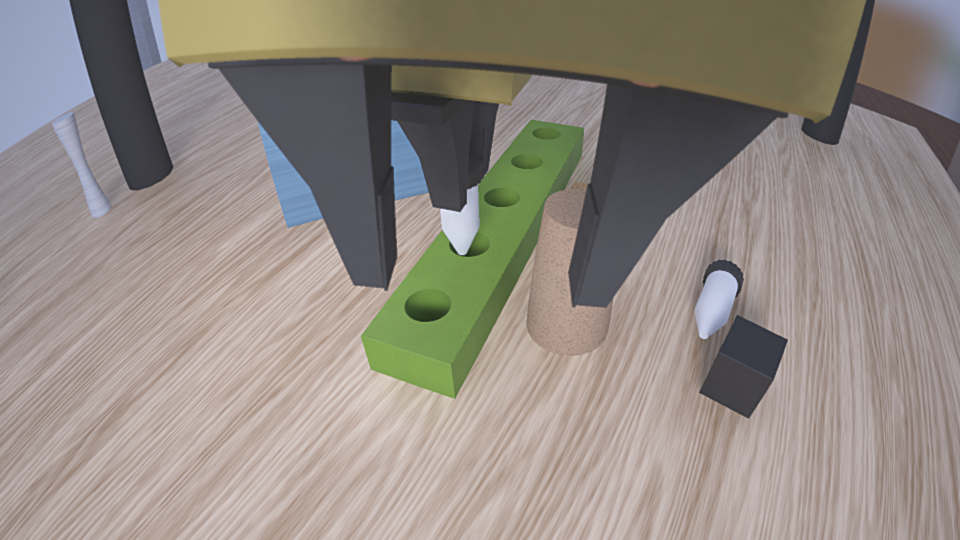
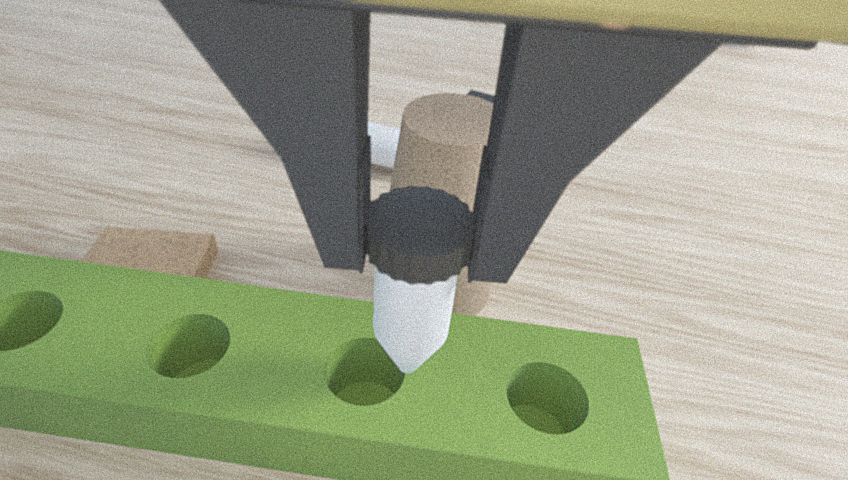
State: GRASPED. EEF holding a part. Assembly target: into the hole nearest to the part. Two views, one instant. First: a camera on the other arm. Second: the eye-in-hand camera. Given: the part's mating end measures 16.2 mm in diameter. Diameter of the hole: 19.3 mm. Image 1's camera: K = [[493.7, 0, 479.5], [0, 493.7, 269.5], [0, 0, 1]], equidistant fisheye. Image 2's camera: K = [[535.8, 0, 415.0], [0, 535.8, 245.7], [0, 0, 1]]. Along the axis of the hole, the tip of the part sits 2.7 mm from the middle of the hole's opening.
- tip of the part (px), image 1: [462, 252]
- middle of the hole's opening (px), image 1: [469, 243]
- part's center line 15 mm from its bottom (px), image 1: [460, 224]
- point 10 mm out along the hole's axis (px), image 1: [468, 226]
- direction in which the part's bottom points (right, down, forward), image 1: [0.03, 0.76, 0.65]
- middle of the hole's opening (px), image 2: [365, 369]
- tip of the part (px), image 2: [407, 366]
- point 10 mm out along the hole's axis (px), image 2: [365, 343]
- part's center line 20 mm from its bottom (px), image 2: [412, 309]
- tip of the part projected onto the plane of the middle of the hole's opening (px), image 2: [406, 372]
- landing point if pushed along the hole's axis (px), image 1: [462, 256]

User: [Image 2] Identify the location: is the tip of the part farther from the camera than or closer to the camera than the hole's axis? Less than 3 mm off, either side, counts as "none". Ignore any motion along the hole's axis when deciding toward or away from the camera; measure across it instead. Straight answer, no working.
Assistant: none

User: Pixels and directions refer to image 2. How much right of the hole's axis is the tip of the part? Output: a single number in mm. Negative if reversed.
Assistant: +10

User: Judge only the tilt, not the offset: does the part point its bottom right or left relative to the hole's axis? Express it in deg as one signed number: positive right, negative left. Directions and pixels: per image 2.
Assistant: 0

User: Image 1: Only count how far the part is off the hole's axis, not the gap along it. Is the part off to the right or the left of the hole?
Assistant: It's off to the left.

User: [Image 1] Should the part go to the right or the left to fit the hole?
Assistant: It should go to the right.
